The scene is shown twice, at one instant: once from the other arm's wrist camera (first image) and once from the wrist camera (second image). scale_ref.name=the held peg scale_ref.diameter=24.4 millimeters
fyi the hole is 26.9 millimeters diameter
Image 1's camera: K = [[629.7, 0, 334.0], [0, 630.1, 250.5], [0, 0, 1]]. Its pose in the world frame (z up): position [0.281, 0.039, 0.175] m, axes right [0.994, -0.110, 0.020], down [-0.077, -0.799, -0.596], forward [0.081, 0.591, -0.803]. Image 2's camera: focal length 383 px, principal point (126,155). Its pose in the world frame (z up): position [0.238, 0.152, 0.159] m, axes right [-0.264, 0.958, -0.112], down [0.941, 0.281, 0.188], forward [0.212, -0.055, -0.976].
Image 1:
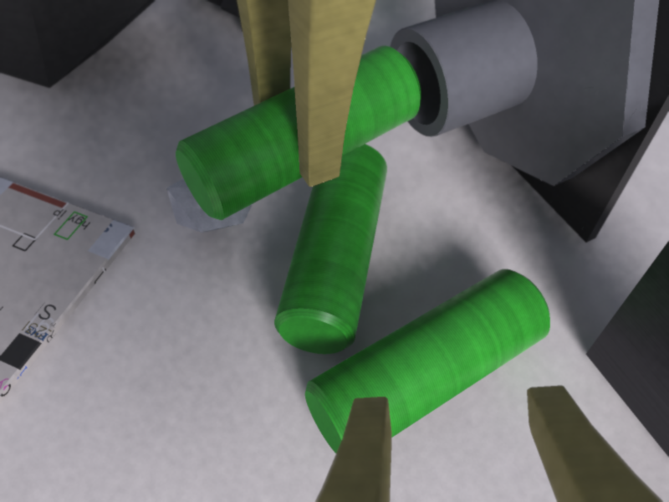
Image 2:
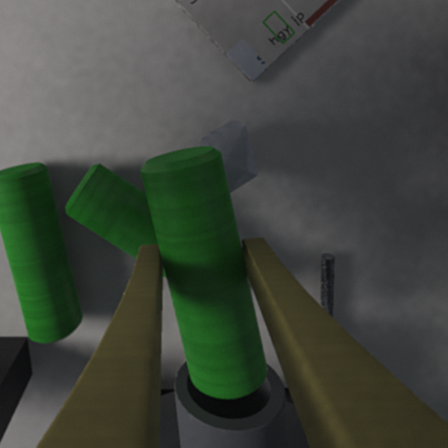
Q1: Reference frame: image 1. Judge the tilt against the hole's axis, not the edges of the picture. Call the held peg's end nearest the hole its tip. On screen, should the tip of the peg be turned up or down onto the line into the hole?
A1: down
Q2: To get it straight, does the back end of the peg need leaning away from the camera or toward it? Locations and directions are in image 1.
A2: Away from the camera
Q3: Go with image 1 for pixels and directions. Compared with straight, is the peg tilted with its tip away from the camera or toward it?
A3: It's tilted with its tip away from the camera.
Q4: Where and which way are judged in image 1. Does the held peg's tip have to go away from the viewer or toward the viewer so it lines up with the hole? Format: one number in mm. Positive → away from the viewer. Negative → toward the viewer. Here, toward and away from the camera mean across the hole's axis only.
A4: 2.0
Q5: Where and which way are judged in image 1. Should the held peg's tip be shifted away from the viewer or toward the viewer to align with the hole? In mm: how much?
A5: Away, 2.0 mm
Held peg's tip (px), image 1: (399,81)
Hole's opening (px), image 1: (416,84)
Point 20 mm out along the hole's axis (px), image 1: (362,103)
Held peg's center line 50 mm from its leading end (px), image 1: (264,149)
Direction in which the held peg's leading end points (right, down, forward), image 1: [0.81, -0.48, 0.33]
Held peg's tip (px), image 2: (228,373)
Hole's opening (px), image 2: (227,384)
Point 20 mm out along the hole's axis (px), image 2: (223,329)
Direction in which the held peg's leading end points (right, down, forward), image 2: [0.24, 0.96, 0.12]
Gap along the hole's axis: 6.6 mm
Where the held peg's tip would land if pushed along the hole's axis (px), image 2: (230,392)
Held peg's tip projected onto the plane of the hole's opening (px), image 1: (417,75)
